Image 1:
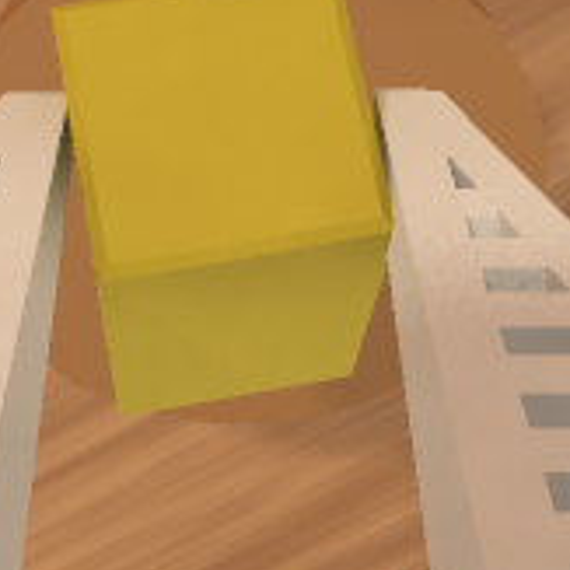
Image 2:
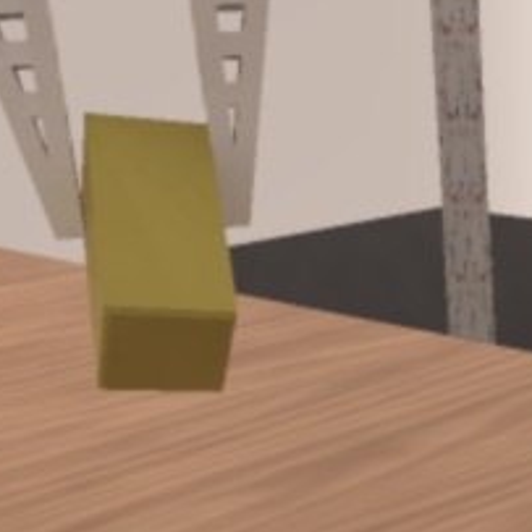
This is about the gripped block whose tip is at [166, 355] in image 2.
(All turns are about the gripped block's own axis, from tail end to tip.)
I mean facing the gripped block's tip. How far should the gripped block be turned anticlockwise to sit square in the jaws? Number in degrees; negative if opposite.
10

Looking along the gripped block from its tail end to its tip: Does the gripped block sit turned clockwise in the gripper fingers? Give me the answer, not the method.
no

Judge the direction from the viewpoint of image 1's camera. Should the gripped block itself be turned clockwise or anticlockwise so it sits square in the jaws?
clockwise

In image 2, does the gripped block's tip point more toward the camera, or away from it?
toward
